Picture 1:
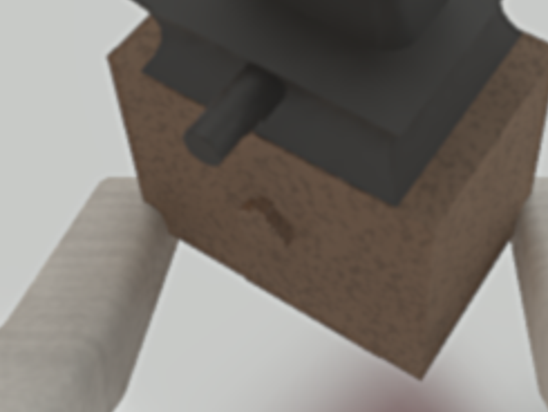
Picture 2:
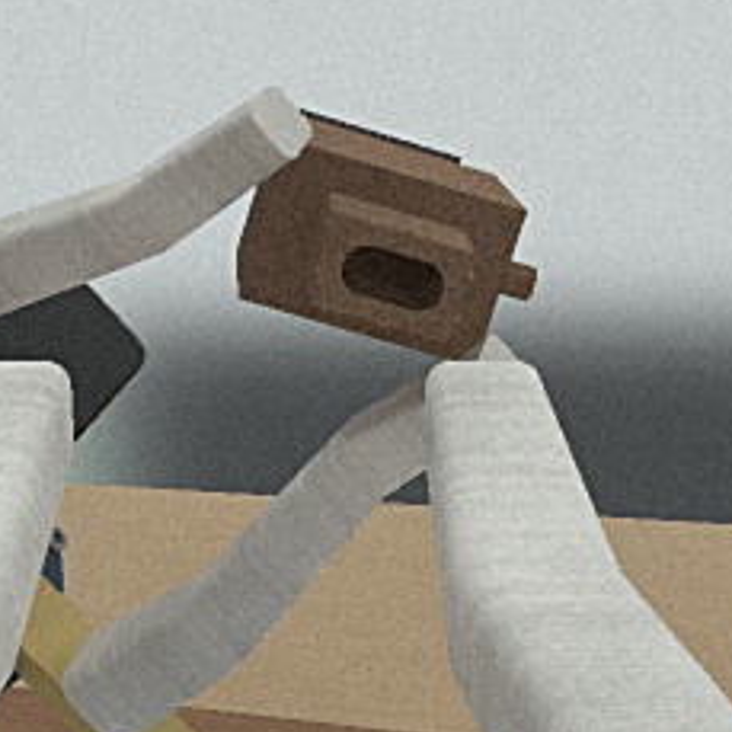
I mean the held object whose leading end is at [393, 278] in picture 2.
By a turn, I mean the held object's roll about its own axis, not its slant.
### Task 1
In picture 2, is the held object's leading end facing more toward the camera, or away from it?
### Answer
Toward

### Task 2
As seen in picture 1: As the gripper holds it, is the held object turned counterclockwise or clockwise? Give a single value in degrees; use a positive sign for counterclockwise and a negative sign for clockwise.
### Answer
-31.5
